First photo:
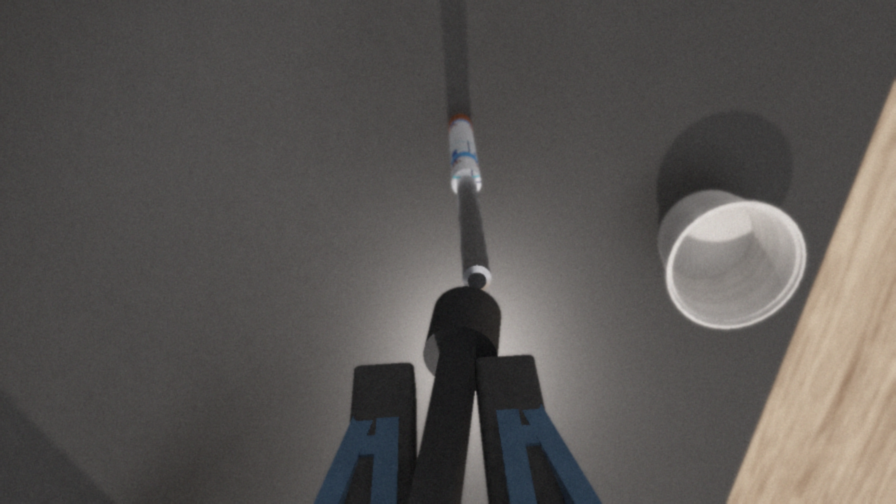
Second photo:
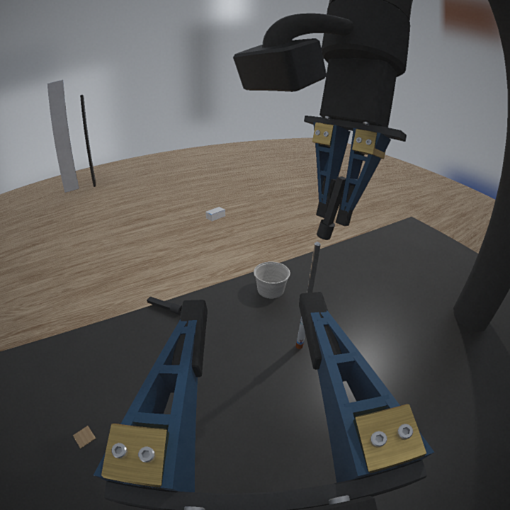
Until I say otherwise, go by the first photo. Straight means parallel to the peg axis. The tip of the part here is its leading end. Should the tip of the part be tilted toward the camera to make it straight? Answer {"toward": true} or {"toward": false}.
{"toward": false}
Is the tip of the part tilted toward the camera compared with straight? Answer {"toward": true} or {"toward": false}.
{"toward": true}
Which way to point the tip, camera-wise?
Away from the camera.
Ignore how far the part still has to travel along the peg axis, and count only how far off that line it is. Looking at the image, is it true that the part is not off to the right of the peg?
Yes
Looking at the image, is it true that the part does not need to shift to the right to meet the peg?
No
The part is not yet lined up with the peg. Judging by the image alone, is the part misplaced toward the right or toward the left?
Toward the left
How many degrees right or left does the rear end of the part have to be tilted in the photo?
8° right.
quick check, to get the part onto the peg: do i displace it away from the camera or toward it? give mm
toward the camera, 3.8 mm
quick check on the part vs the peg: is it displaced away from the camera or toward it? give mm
away from the camera, 3.8 mm
